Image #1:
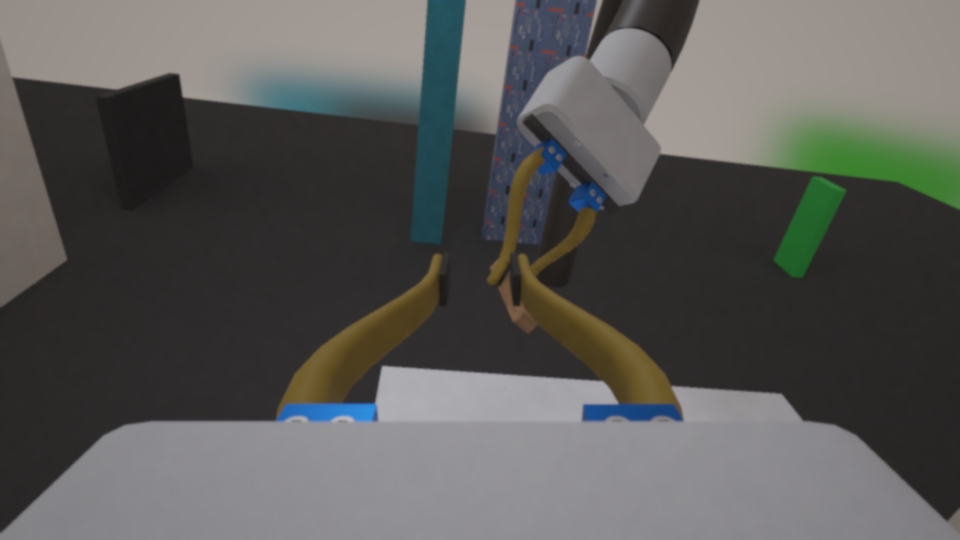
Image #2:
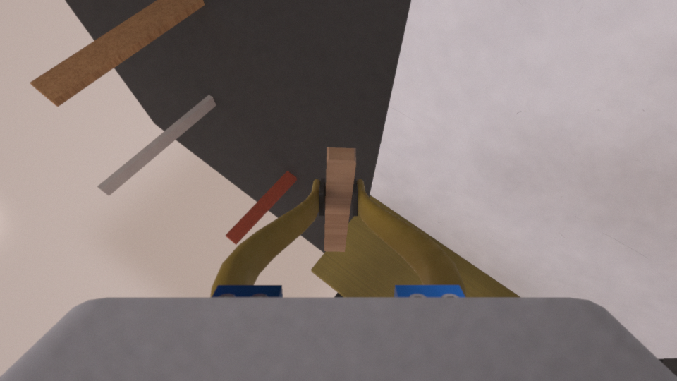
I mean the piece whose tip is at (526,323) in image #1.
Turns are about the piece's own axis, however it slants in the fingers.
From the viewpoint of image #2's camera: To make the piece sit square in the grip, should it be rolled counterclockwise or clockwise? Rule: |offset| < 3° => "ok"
ok
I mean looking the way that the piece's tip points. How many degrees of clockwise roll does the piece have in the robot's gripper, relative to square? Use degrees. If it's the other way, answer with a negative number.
0
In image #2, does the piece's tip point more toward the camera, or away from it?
away
